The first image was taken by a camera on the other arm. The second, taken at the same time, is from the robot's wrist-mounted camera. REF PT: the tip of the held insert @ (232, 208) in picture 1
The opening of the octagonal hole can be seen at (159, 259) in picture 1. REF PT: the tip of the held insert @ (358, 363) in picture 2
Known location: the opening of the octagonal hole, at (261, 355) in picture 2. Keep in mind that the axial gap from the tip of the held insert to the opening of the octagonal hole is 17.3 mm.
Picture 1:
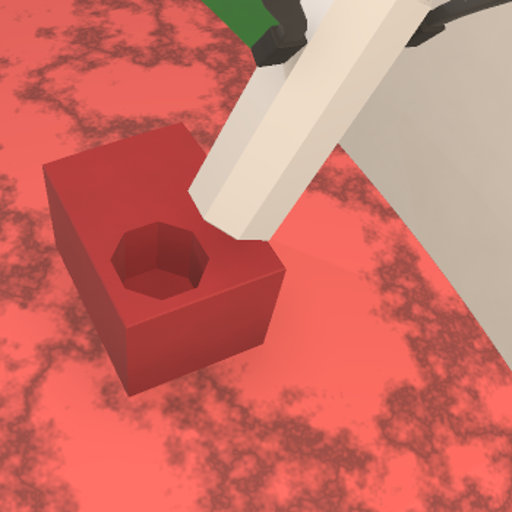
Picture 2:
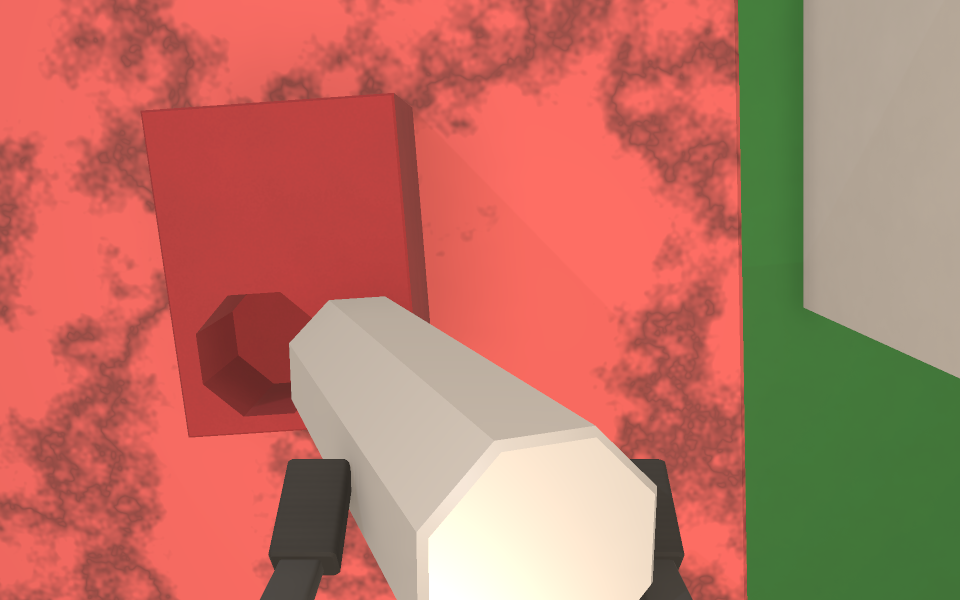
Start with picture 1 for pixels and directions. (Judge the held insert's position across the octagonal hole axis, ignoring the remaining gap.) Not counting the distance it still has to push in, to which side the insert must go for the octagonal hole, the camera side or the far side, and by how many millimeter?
To the camera side, 16 mm.
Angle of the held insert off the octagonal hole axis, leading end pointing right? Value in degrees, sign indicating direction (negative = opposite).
-19
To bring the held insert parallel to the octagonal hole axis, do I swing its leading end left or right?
right
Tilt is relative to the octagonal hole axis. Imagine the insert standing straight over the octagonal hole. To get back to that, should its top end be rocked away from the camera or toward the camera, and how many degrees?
Toward the camera, 11 degrees.
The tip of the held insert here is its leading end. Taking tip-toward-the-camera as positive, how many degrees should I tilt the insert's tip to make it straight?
-11 degrees
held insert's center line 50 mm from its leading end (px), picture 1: (293, 111)
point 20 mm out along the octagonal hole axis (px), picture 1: (161, 227)
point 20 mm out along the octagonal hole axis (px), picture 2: (240, 374)
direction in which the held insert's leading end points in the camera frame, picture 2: [-0.38, -0.17, 0.91]
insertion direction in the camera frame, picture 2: [0.00, -0.18, 0.98]
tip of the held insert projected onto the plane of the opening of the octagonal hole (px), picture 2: (367, 347)
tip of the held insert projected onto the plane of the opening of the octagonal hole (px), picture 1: (228, 235)
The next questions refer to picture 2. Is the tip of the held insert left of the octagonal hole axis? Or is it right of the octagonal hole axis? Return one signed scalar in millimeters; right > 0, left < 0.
31
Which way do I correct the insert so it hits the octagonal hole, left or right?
left
